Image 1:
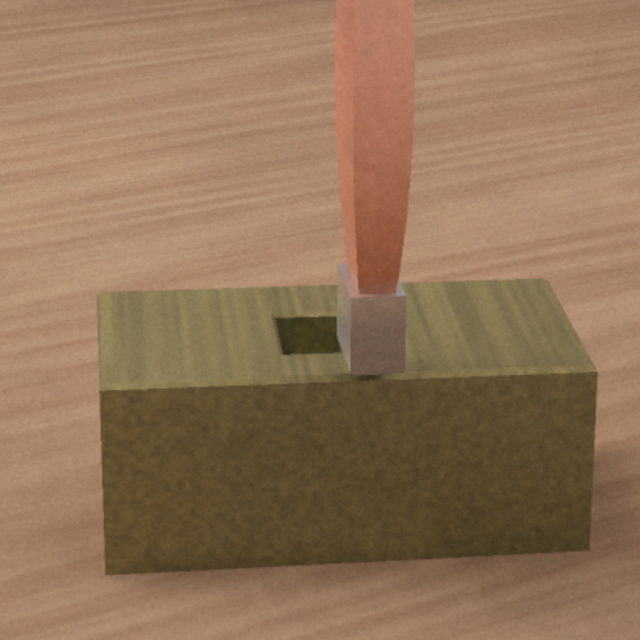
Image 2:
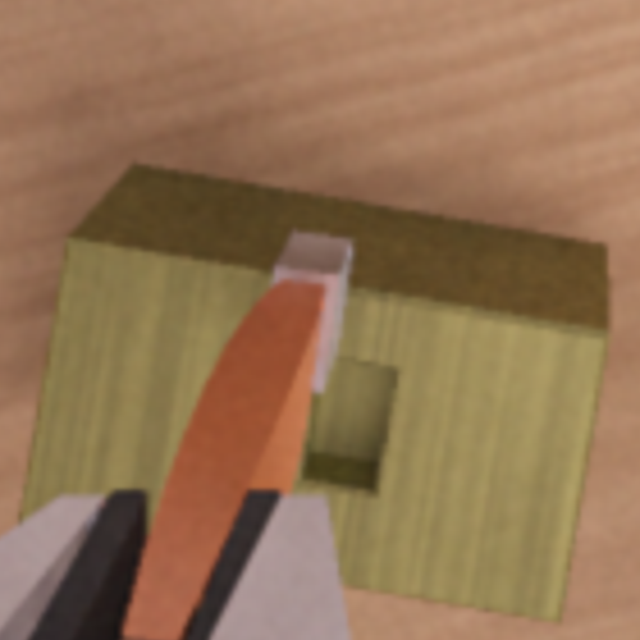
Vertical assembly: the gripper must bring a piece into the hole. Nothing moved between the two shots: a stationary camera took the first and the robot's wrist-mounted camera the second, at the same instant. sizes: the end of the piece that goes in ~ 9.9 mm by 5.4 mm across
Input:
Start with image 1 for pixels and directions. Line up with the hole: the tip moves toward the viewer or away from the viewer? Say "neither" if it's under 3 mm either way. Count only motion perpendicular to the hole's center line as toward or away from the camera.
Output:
away

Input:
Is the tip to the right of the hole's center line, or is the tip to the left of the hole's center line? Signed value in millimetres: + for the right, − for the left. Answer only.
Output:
6.0

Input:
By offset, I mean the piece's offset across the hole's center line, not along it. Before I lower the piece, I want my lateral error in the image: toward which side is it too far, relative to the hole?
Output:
The right.

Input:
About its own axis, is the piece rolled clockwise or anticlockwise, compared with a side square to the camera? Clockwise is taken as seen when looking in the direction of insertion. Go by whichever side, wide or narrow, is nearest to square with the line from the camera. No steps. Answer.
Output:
anticlockwise
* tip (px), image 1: (370, 356)
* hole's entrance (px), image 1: (311, 332)
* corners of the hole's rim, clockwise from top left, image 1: (274, 314), (338, 312), (349, 351), (283, 353)
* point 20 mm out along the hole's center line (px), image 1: (311, 150)
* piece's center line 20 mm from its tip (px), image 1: (372, 165)
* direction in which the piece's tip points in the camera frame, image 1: [-0.03, 0.94, 0.35]
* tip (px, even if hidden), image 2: (316, 288)
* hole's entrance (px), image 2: (347, 426)
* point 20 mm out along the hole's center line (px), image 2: (307, 558)
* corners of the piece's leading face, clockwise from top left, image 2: (295, 232), (352, 240), (337, 344), (280, 336)
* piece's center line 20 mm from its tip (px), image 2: (269, 398)
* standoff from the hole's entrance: 2.2 mm
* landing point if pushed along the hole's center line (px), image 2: (320, 278)
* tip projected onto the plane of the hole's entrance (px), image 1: (370, 377)
